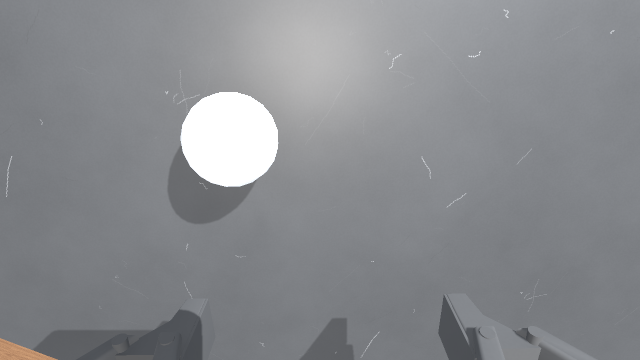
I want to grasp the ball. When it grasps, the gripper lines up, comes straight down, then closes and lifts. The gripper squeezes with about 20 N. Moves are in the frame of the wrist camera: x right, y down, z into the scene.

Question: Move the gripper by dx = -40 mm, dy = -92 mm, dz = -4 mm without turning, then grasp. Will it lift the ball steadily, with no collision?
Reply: No

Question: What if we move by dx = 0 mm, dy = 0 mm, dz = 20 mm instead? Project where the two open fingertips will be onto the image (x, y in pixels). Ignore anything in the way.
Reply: (226, 299) and (424, 295)

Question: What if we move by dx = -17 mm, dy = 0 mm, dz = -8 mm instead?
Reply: (158, 327) and (401, 322)

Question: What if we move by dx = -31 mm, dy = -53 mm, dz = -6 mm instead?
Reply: (122, 179) and (362, 174)
